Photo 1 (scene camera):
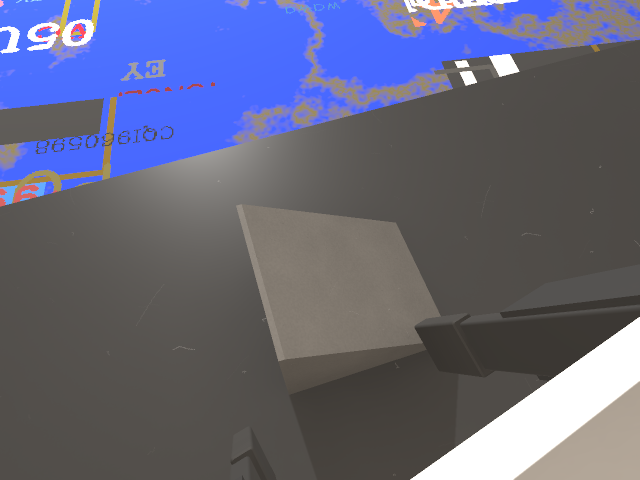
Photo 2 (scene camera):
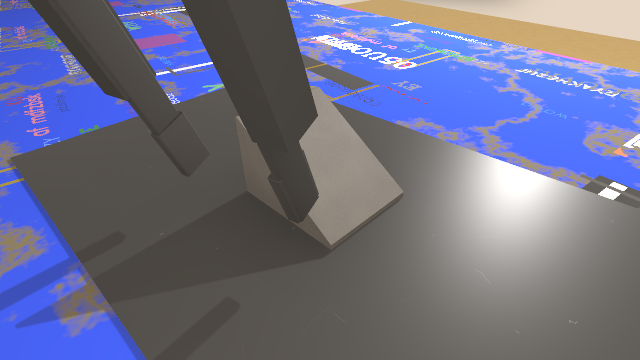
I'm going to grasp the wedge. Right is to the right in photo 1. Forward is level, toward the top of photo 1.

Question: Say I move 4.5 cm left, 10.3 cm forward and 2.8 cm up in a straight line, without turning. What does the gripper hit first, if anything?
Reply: Nothing
